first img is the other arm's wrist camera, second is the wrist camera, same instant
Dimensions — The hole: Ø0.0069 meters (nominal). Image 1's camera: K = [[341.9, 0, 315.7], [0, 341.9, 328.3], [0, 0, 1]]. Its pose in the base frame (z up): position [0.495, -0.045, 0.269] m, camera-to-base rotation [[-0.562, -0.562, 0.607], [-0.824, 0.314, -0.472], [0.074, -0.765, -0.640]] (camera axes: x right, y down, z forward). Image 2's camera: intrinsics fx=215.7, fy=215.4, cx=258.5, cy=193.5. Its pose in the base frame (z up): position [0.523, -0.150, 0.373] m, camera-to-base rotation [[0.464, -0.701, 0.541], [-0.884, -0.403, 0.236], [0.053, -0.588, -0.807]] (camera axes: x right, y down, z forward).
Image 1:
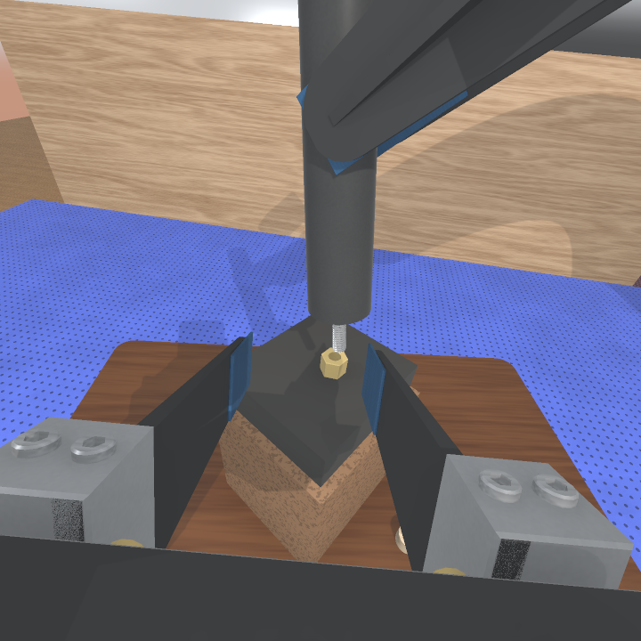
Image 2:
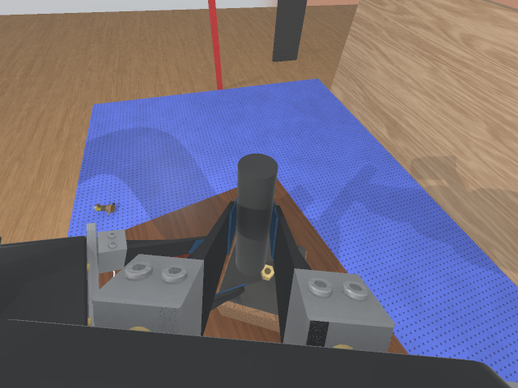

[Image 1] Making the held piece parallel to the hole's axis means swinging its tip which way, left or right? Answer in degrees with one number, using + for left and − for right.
7
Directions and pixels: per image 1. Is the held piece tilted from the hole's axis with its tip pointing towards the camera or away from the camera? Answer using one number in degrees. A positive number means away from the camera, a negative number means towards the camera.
-3
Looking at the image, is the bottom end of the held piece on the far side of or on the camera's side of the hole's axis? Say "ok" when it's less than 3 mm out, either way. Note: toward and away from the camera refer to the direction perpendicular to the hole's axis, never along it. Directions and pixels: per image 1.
Camera's side
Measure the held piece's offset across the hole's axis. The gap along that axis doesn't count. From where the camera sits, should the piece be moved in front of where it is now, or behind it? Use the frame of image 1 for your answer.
behind
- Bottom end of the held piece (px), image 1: x=339, y=348
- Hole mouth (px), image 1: x=334, y=356
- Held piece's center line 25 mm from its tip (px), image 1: x=339, y=301
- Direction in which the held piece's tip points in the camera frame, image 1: [0.04, 0.81, 0.58]
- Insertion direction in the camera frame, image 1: [-0.07, 0.77, 0.64]
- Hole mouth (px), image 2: x=267, y=271
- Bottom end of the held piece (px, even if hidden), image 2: x=249, y=271
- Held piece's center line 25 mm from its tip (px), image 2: x=250, y=259
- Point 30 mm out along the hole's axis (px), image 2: x=270, y=261
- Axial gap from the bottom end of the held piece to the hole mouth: 25 mm
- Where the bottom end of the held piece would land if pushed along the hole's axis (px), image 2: x=249, y=279
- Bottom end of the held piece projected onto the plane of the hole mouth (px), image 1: x=333, y=385
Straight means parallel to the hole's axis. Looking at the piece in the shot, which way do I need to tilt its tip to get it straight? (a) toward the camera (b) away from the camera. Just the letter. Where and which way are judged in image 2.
b
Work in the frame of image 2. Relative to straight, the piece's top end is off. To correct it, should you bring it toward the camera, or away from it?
toward
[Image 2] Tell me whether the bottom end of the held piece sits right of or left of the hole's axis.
Left
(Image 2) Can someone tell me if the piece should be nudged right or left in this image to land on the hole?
It should be nudged right.
